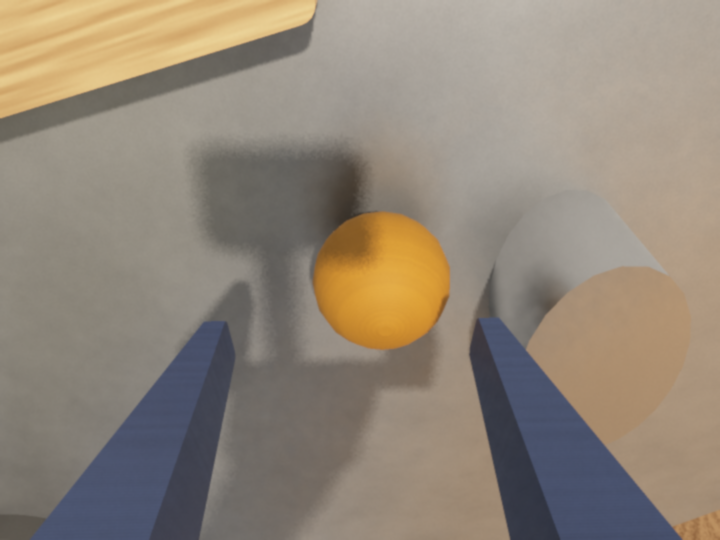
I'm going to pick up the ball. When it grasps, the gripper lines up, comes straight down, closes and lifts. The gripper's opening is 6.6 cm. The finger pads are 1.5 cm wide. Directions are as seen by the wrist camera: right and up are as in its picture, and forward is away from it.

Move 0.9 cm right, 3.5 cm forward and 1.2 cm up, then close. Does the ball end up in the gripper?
Yes.

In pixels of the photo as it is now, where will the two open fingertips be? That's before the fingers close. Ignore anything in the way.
(285, 287) and (474, 285)
